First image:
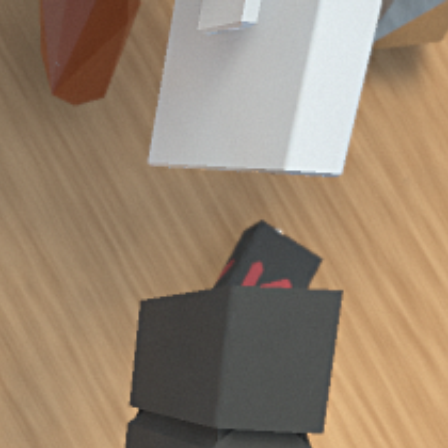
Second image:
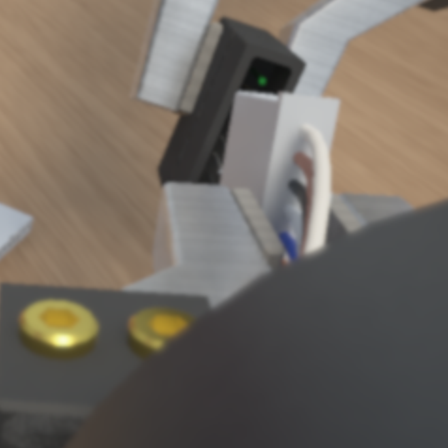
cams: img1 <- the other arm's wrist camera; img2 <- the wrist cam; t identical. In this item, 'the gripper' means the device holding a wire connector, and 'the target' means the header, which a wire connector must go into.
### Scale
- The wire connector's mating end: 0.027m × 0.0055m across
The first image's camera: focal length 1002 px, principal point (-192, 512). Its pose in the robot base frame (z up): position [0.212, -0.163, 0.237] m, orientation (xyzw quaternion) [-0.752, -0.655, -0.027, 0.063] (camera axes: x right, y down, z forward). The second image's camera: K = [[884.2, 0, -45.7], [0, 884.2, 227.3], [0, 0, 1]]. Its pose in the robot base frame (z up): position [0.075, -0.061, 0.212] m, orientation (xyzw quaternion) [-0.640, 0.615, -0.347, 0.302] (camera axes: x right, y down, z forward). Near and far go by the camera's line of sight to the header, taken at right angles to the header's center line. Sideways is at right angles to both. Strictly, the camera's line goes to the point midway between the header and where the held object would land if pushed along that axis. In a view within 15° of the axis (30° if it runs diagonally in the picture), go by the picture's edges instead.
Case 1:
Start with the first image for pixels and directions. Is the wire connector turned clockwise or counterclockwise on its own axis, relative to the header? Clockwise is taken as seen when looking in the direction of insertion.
counterclockwise
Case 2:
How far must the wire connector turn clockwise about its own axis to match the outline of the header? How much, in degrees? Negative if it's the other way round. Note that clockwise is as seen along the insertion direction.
12.1
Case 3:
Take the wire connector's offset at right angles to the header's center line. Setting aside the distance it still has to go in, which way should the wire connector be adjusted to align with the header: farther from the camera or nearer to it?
Nearer
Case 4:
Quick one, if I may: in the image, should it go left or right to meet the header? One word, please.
right
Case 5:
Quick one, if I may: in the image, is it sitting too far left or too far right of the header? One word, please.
left
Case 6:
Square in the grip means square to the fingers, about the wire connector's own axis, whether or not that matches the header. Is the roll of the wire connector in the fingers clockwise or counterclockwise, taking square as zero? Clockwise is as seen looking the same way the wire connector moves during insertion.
clockwise
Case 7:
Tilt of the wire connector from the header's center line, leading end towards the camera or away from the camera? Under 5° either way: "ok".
away
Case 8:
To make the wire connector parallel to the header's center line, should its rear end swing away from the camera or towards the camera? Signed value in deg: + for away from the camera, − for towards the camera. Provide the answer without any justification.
9.3
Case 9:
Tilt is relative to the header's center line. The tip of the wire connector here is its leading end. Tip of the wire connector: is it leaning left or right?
Left.
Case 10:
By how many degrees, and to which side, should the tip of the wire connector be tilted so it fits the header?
4.5° to the right
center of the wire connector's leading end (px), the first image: (232, 170)
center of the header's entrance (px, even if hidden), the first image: (226, 296)
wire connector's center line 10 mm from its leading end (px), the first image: (254, 59)
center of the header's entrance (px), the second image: (234, 147)
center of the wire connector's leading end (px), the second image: (238, 189)
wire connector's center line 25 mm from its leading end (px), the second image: (282, 221)
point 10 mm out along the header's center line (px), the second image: (245, 167)
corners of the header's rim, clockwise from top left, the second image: (253, 54), (294, 68), (217, 233), (180, 221)
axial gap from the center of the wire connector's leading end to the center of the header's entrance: 12.2 mm
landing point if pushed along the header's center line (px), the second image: (226, 164)
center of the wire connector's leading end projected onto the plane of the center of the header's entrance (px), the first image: (217, 297)
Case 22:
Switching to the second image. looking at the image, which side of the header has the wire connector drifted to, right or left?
left
